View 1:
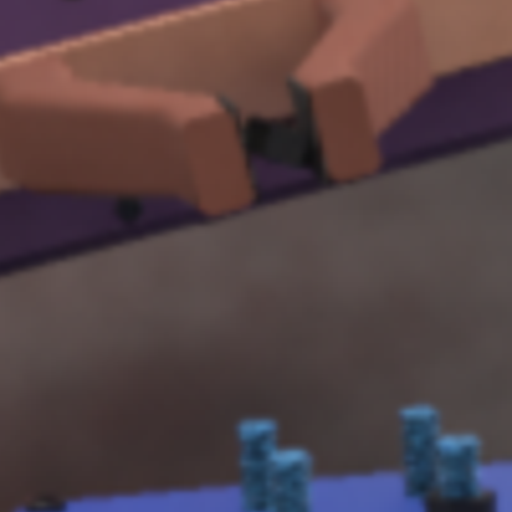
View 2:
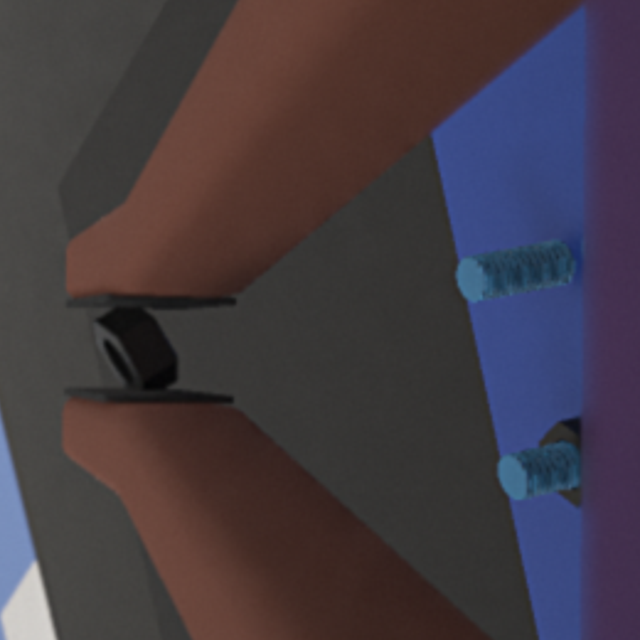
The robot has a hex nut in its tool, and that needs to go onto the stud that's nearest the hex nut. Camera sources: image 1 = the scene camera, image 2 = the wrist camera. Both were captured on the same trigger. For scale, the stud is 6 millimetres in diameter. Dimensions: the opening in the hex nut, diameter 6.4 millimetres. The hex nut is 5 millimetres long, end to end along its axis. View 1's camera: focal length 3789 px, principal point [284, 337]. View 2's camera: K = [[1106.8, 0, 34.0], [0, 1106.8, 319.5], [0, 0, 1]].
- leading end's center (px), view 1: [273, 159]
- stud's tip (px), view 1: [289, 455]
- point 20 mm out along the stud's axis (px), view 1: [282, 318]
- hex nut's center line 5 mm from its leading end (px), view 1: [284, 126]
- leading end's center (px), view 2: [155, 339]
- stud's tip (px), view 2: [470, 279]
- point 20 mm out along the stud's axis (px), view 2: [325, 306]
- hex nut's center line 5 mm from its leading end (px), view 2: [119, 361]
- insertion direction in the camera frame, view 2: [0.96, -0.17, 0.21]
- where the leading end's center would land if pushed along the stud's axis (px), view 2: [479, 277]
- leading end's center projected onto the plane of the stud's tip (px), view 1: [286, 452]

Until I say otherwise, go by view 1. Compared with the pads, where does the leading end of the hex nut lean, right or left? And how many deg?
Hard to tell from this view: somewhere between 37.0 degrees left and 3.0 degrees left. I'd look again from closer, or from another side.

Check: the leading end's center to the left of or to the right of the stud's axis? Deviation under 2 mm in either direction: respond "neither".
neither

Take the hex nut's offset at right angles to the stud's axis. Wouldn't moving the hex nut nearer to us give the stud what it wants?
Yes

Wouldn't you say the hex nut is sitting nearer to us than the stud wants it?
No

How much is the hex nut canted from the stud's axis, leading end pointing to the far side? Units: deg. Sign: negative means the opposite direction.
-2.8

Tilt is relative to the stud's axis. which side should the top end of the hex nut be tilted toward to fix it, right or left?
left

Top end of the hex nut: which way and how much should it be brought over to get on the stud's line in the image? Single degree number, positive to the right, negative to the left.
-20.5°
